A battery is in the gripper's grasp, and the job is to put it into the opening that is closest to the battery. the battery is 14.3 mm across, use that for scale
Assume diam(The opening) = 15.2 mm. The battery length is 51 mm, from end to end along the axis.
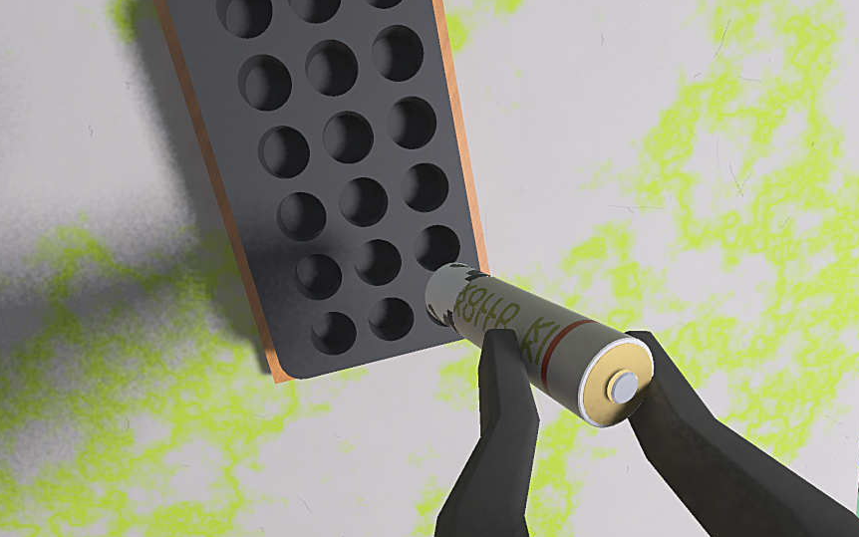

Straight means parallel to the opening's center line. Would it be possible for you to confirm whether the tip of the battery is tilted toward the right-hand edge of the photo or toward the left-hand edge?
It is tilted toward the left-hand edge.
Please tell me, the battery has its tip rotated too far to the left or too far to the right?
Too far to the left.
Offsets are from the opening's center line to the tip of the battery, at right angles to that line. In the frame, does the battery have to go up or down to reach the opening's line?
It has to go up in the frame.
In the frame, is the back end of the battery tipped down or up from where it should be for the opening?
down
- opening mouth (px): (437, 248)
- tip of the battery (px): (451, 291)
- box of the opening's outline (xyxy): [413, 224, 460, 271]
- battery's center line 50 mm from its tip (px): (618, 384)
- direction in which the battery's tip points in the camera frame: [-0.38, -0.26, 0.89]
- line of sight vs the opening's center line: 15°
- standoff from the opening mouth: 43.8 mm
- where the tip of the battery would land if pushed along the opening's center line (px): (420, 256)
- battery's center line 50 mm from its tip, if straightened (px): (533, 384)
